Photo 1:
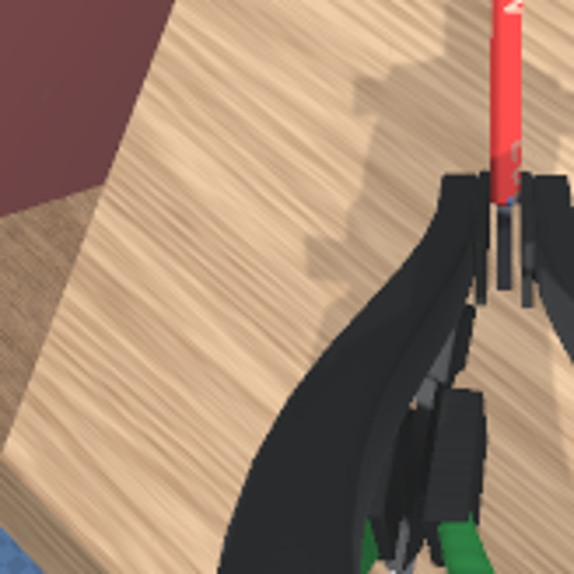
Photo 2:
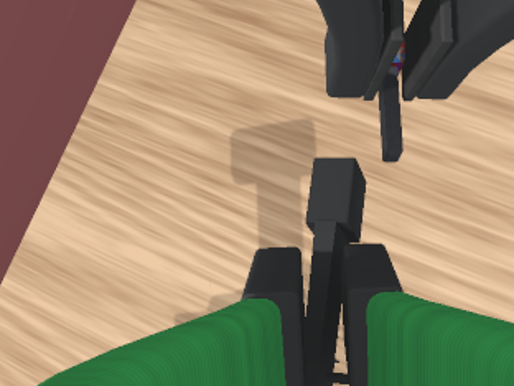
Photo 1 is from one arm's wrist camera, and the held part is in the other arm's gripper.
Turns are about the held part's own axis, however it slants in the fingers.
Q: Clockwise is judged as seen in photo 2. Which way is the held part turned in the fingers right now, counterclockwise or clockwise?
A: Counterclockwise

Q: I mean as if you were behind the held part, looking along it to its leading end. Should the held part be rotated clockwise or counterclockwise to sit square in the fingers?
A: Clockwise

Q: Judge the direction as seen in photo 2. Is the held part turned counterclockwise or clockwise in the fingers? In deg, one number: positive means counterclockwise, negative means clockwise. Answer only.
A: 14.4

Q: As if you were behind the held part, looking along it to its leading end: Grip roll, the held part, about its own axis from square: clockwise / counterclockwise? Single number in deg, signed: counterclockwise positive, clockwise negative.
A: 14.4
